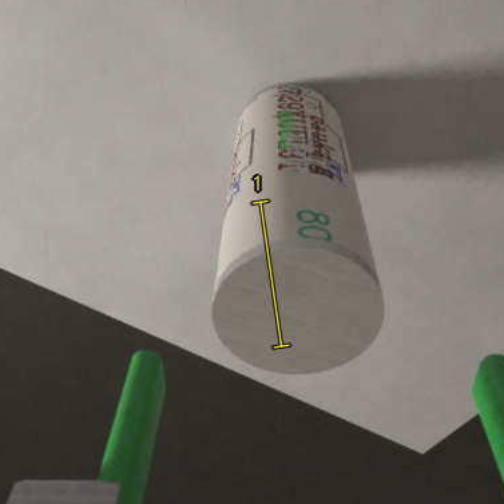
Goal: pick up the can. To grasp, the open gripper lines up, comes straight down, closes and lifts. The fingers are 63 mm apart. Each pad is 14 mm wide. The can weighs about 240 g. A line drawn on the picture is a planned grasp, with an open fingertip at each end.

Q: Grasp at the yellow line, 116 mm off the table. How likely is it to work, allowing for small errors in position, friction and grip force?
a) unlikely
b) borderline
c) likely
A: c
